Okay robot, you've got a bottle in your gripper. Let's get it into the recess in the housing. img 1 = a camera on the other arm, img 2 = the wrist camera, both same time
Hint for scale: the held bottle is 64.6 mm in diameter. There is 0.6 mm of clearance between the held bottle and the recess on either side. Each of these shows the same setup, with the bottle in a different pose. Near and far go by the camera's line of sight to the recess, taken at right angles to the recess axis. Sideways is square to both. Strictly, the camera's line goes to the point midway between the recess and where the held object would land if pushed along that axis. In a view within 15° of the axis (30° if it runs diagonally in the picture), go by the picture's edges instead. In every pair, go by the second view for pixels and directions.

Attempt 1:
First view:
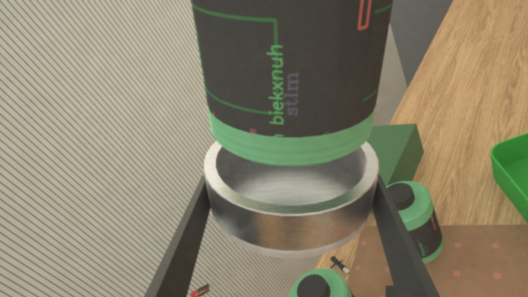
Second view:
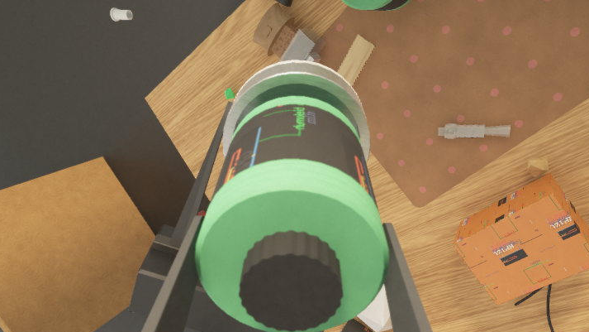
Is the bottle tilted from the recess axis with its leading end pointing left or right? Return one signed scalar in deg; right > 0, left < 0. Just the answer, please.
0
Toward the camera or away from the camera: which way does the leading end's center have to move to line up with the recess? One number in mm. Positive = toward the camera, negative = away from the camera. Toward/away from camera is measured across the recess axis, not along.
0.0
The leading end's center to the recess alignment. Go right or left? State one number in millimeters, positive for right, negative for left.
0.0

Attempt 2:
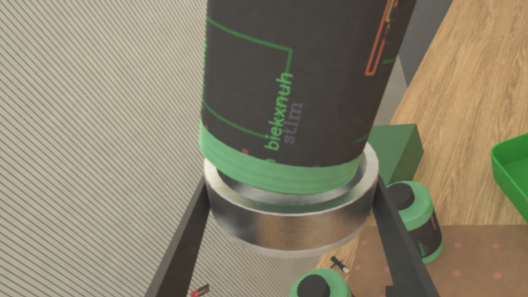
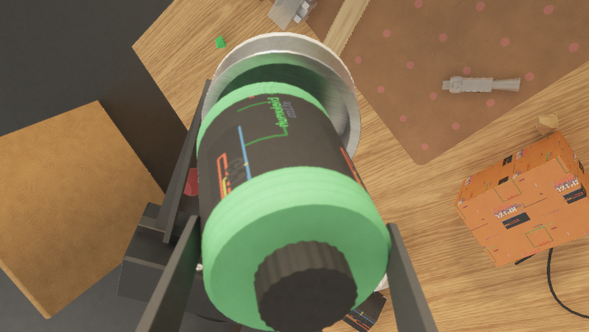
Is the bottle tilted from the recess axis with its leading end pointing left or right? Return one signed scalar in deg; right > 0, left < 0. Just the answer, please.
-12
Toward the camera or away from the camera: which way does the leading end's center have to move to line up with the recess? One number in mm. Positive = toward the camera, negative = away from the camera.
+5.1
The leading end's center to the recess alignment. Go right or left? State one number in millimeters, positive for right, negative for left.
+6.3

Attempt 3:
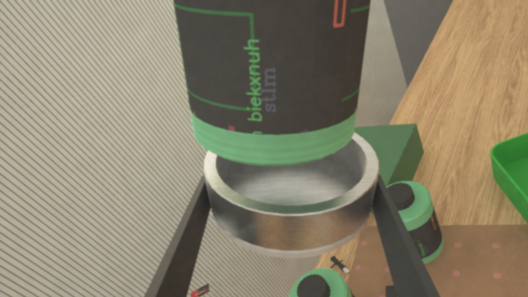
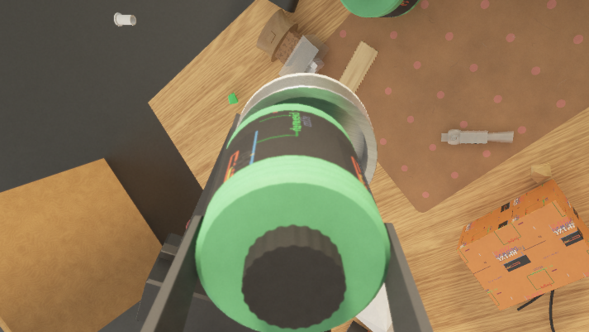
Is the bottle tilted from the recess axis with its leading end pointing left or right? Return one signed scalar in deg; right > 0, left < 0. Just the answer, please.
-2
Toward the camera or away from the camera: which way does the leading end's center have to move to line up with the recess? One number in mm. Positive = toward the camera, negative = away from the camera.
-1.6
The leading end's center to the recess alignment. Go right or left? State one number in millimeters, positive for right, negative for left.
+6.8

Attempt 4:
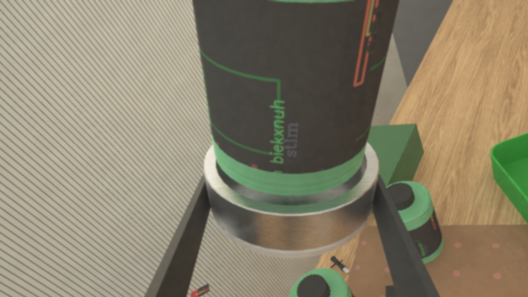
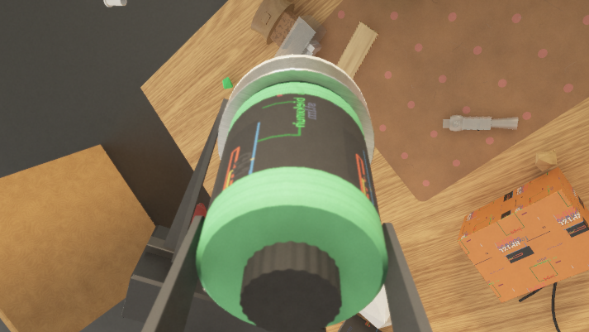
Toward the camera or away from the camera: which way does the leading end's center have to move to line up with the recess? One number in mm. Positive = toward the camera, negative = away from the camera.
-2.6

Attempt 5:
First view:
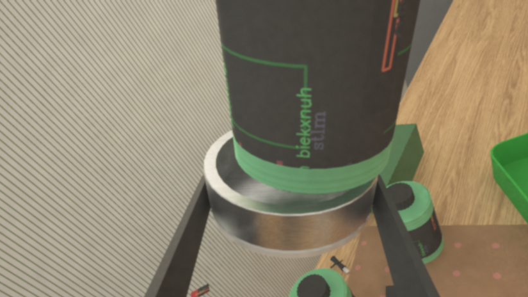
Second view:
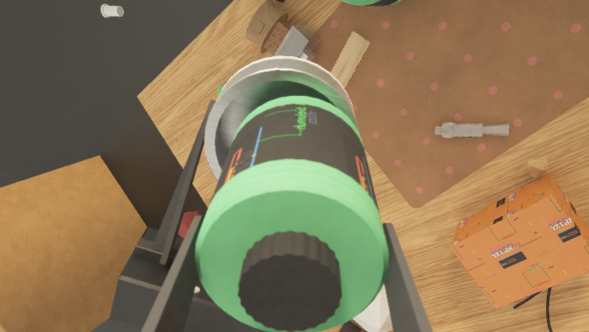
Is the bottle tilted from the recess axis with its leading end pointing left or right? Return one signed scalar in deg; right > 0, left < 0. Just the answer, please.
+1
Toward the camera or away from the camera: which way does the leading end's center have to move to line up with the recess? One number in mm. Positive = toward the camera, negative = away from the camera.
+3.8
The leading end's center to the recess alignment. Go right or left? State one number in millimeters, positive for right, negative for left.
-7.8

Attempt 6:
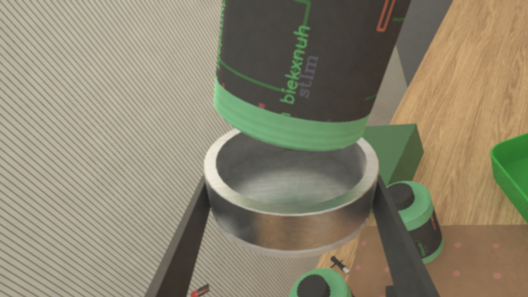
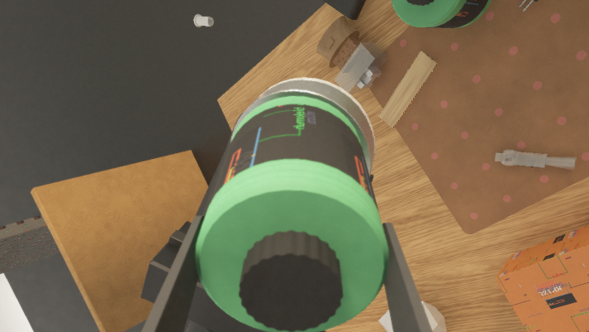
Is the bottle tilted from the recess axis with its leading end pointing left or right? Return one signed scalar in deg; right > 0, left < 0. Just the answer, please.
-11
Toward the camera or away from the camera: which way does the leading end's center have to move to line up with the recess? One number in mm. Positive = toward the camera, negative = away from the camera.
-8.3
